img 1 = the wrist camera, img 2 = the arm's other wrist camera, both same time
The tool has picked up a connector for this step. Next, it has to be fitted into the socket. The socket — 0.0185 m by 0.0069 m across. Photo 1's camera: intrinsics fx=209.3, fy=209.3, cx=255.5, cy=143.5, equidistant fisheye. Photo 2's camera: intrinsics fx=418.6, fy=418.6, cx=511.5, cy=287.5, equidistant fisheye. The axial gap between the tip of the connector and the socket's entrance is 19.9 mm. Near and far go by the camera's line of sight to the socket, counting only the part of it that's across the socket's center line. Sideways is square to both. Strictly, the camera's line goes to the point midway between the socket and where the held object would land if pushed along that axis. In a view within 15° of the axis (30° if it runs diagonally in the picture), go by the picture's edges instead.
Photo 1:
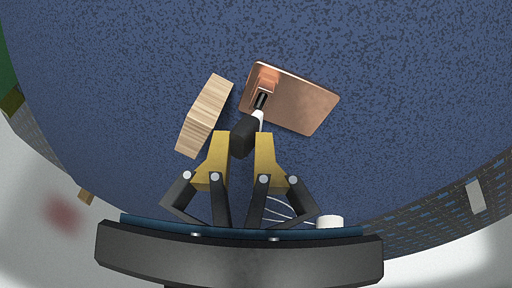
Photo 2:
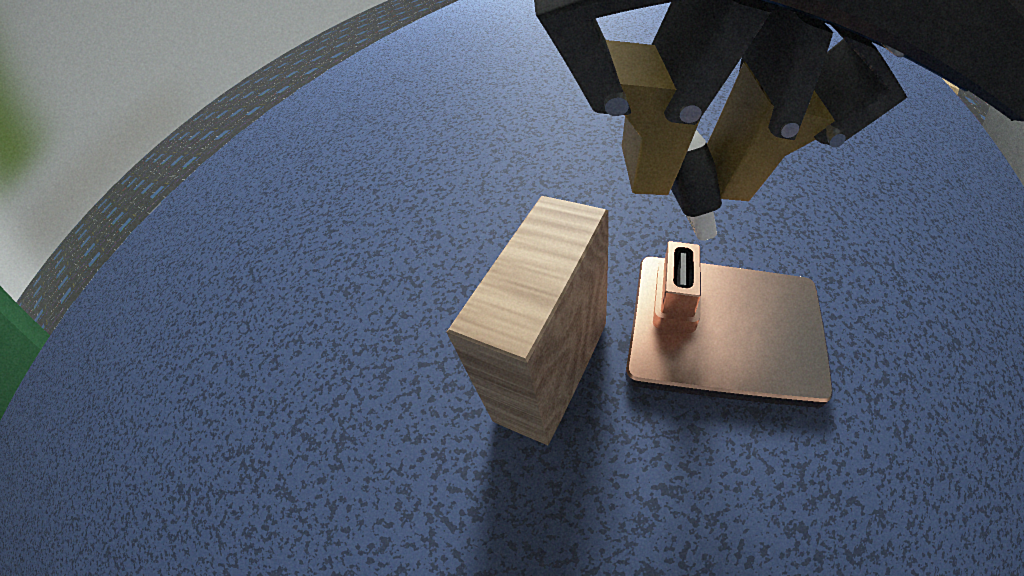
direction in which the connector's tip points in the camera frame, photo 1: [0.44, -0.59, 0.68]
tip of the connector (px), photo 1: [258, 121]
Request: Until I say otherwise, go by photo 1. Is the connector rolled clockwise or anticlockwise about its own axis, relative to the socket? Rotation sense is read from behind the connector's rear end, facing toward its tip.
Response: anticlockwise
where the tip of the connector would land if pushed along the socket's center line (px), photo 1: [263, 102]
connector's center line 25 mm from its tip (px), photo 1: [239, 142]
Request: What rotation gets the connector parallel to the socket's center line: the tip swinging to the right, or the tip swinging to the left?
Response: left
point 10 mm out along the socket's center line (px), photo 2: [688, 245]
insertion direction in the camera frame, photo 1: [0.18, -0.76, 0.63]
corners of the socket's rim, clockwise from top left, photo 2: [674, 246], [693, 248], [693, 289], [672, 286]
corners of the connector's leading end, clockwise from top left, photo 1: [255, 108], [263, 111], [261, 132], [253, 129]
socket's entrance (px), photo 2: [683, 266]
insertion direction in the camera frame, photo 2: [0.15, 0.64, 0.76]
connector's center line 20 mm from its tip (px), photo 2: [687, 164]
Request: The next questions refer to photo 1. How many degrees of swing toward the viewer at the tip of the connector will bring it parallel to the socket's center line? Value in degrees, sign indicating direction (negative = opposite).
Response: +6
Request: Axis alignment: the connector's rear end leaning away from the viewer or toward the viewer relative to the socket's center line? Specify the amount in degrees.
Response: toward, 6 deg
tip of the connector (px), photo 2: [700, 222]
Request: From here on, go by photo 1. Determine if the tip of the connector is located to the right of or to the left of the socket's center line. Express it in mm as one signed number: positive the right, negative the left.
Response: +2.2
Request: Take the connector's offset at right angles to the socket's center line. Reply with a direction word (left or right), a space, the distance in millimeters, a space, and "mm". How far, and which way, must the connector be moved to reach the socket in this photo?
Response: left 2.2 mm
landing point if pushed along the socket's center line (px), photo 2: [690, 267]
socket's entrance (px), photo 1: [260, 101]
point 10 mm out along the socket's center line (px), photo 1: [257, 110]
